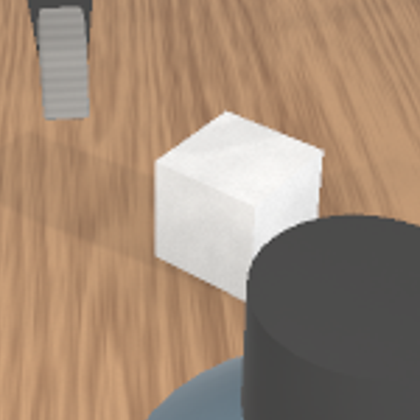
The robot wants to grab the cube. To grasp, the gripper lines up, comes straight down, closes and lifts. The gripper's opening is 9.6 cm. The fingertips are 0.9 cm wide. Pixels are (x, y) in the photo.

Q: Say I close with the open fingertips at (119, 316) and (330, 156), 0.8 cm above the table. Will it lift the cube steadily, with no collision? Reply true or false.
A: true
